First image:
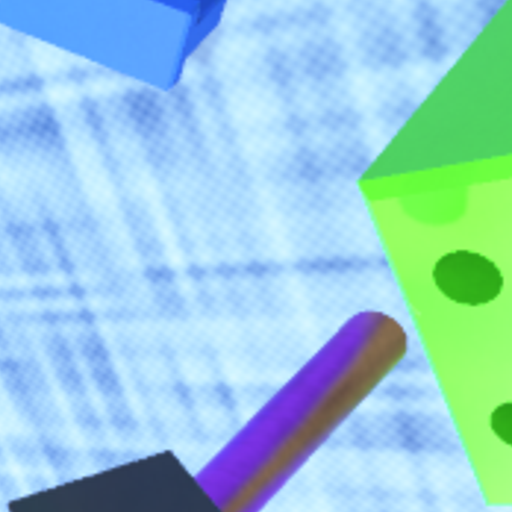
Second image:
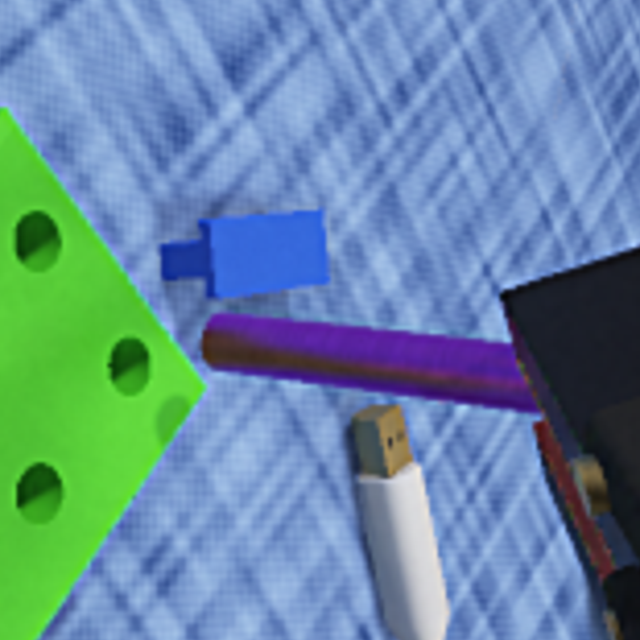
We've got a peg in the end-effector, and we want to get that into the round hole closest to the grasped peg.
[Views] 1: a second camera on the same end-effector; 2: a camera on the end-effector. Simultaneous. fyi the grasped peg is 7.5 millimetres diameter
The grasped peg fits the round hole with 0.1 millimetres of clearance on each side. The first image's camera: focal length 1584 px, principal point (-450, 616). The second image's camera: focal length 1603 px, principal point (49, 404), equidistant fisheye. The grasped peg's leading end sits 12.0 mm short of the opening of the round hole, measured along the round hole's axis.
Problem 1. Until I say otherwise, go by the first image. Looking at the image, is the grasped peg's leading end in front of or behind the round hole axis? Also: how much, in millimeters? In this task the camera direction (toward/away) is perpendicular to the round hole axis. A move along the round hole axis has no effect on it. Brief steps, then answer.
The first image: leading end at (374, 339), round hole at (467, 278)
The second image: leading end at (220, 341), round hole at (130, 366)
Let g be the gap along the axis, d the offset away from the first image's camera, and s the offset to the right in the first image
s ≈ -4.0 mm
In the first image it looks 10.3 mm out along the axis: 0.66 g + 0.75 d + 0.01 s = 10.3
In the second image it looks -3.1 mm across the axis (down is positive): -1.0 d - 0.01 s = -3.1
Solving: g = 12.1 mm, d = 3.1 mm
Final answer: Behind, 3.1 mm
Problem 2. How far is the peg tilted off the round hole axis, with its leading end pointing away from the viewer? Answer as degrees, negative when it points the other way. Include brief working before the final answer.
Leading end at (374, 339)
30 mm back along its center line: (241, 478)
If it were straight, that would be at (246, 505)
The difference has a component of 18.2 px toward the viewer
At about 6.16 px/mm, that's 18.2 / 6.16 = 3.0 mm
Its tail end leans asin(3.0 / 30) = 6° that way, so its leading end points away from the viewer
Final answer: 6
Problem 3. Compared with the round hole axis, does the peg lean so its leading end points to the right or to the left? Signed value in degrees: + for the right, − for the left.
4
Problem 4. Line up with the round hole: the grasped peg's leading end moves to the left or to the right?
Right
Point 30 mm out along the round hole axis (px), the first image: (345, 440)
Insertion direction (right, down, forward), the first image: [0.65, -0.67, 0.36]
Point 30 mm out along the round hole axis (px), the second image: (310, 367)
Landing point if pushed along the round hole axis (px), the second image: (152, 342)
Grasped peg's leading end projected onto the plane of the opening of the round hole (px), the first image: (422, 278)
